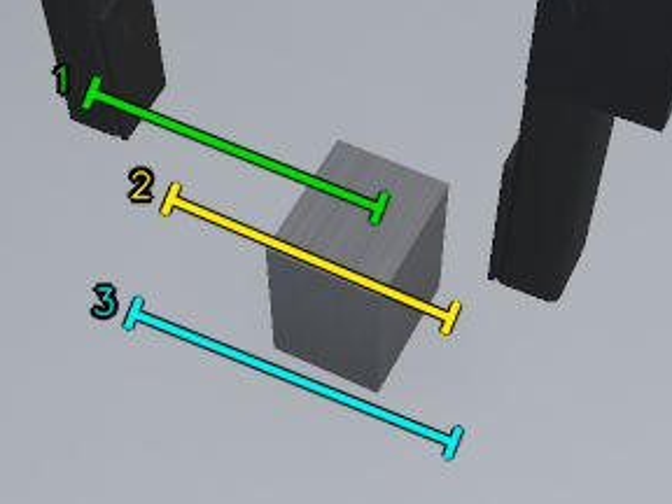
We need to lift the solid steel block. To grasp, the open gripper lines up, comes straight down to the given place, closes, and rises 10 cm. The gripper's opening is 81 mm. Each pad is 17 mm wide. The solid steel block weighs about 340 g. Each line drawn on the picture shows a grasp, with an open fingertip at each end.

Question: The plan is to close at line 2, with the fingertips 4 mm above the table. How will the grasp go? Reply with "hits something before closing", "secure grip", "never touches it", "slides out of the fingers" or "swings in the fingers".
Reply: secure grip
